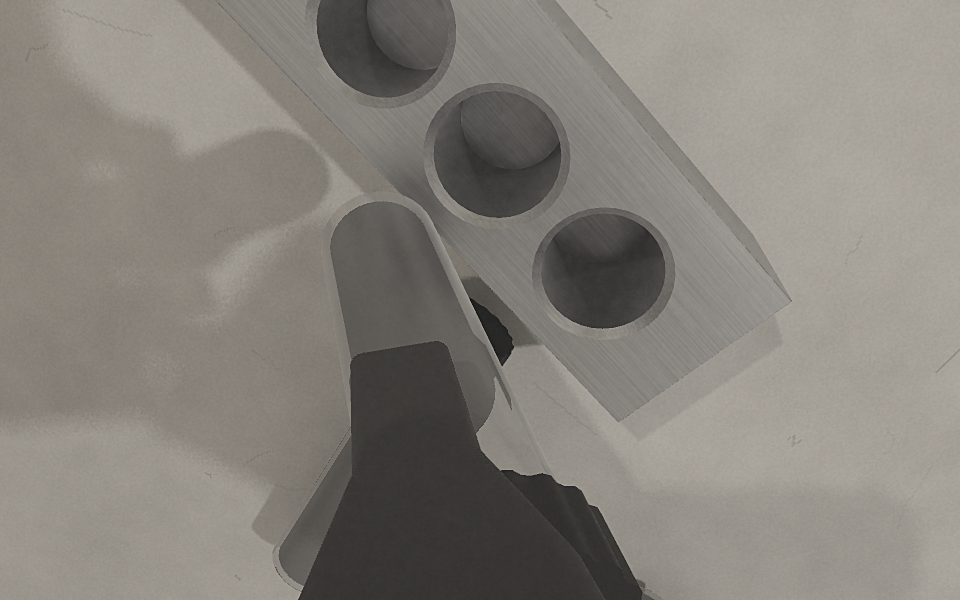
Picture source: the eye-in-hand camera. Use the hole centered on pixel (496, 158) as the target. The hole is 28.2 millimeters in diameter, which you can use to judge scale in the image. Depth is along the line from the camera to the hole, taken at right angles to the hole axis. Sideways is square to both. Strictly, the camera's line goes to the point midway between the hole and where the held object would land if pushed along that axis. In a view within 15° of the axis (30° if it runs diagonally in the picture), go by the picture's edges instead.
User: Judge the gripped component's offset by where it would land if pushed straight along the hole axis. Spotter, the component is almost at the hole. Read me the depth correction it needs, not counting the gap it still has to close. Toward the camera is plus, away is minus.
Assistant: +25 mm

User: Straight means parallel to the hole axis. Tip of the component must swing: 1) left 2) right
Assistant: 2

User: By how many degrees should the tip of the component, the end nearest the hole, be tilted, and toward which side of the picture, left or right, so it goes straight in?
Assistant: 20° to the right

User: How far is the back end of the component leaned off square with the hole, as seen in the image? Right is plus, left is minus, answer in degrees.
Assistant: 20°

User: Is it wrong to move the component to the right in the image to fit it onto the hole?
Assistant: No

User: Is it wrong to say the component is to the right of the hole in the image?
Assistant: Yes
